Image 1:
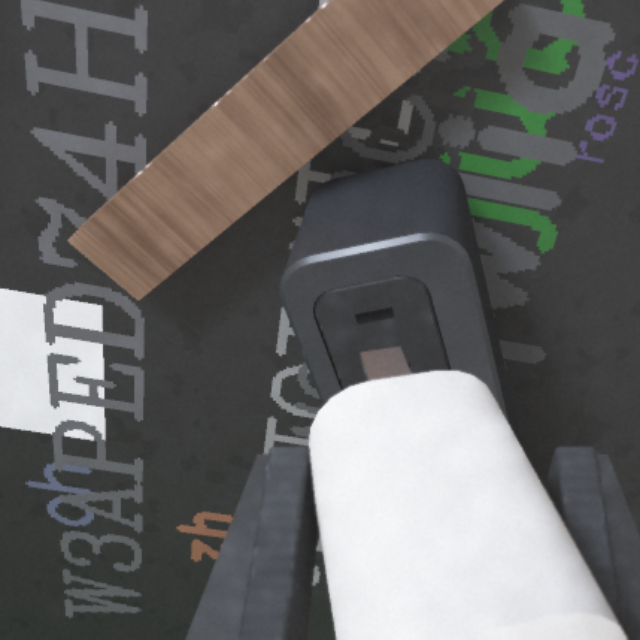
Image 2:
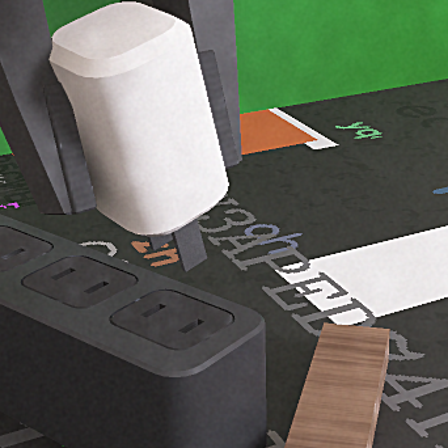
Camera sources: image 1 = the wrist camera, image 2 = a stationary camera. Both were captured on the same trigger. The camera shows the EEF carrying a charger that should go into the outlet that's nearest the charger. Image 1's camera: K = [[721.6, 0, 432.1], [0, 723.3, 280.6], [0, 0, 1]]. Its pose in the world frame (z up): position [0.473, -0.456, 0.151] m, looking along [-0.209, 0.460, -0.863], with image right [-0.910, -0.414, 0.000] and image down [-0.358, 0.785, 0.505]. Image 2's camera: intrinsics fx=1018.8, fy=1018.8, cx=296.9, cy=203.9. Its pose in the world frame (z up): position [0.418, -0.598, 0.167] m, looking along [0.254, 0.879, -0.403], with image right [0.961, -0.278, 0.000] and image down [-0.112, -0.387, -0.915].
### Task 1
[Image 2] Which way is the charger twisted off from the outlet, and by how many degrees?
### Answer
Clockwise, 13°

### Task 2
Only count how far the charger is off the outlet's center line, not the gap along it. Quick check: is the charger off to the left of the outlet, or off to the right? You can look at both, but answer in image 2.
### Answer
It's off to the right.

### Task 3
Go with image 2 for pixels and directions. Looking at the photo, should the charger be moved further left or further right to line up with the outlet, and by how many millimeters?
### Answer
Further left, 2 mm

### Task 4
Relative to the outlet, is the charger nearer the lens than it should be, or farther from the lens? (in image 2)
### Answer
Nearer

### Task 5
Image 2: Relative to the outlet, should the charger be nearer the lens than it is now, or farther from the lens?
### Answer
Farther

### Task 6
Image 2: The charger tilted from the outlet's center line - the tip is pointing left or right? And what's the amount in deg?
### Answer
11° right

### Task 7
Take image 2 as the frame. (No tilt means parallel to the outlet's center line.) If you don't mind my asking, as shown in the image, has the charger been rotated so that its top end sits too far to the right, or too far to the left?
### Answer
Its top end sits 11° too far to the left.

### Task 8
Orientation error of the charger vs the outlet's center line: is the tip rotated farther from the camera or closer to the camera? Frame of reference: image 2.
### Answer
Farther

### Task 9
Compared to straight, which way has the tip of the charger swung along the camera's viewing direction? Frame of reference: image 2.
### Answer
Away from the camera
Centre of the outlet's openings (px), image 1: (383, 343)
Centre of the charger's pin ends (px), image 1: (381, 385)
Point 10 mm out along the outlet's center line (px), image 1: (380, 376)
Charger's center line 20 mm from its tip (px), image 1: (409, 470)
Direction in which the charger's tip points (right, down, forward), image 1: [-0.25, -0.45, 0.86]
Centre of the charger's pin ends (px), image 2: (179, 254)
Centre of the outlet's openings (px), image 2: (172, 318)
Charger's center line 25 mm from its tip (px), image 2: (153, 165)
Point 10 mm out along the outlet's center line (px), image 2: (170, 282)
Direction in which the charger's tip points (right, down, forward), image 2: [0.16, 0.80, 0.57]
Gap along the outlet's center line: 20 mm
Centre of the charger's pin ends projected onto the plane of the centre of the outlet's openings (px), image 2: (182, 329)
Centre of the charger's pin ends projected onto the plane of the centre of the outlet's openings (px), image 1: (388, 316)

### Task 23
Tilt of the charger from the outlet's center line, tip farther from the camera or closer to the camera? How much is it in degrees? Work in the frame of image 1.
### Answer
4° farther

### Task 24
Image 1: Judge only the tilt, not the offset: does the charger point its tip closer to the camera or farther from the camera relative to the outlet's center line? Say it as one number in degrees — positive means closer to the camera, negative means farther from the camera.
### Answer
-4
